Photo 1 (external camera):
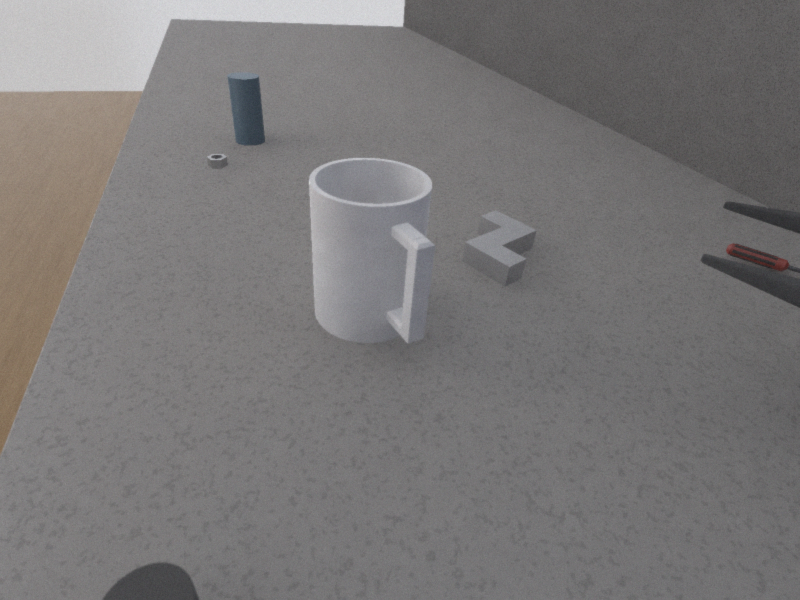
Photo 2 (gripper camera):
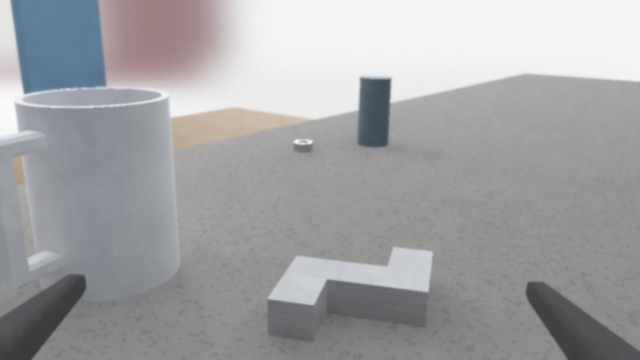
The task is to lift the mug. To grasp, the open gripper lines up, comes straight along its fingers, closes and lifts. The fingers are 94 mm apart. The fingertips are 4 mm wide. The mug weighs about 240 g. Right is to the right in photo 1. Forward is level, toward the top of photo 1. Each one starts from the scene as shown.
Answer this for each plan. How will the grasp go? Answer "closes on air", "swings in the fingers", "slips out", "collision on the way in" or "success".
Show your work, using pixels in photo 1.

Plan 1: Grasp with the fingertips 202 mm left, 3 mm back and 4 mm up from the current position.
Open fingertips: [349, 232] and [439, 184]
Their height above the table: 93 mm
Way in: clear.
The fingers overlap it by 14 mm from their tips.
They meet a corner or a slope.
That's too steep for friction to hold.
Answer: slips out

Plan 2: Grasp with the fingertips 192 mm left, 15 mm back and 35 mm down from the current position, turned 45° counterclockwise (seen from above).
Open fingertips: [399, 234] and [424, 314]
Their height above the table: 54 mm
Way in: a finger hits the mug at [413, 235].
Answer: collision on the way in
